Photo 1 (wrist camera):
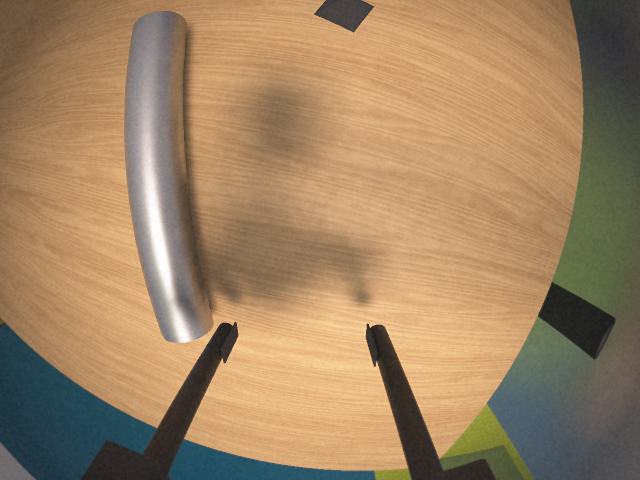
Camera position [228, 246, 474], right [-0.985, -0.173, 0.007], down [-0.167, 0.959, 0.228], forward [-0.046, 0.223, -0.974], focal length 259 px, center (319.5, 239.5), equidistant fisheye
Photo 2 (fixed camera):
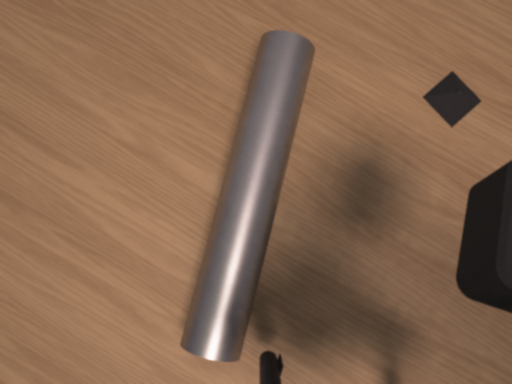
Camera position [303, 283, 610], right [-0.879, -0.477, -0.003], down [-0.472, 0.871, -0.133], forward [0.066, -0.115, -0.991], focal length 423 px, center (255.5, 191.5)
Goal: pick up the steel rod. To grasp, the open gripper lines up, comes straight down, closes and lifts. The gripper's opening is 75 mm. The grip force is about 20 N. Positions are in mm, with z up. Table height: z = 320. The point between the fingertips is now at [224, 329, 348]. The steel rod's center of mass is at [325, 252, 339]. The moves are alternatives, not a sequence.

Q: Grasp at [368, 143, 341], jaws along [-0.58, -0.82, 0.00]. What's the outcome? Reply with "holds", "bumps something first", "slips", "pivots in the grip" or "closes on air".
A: closes on air

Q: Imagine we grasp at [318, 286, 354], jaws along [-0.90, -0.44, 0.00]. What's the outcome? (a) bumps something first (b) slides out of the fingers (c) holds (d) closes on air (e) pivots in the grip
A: b
